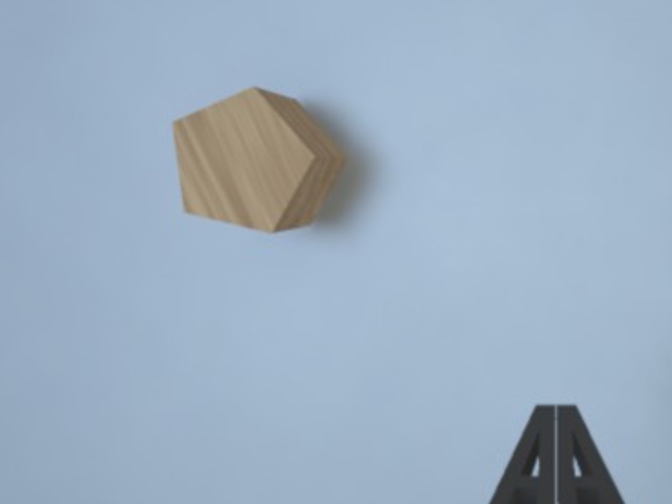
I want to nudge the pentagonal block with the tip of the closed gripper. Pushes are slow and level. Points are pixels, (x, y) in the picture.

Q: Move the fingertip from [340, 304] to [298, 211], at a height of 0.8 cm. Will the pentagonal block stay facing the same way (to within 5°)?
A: Yes
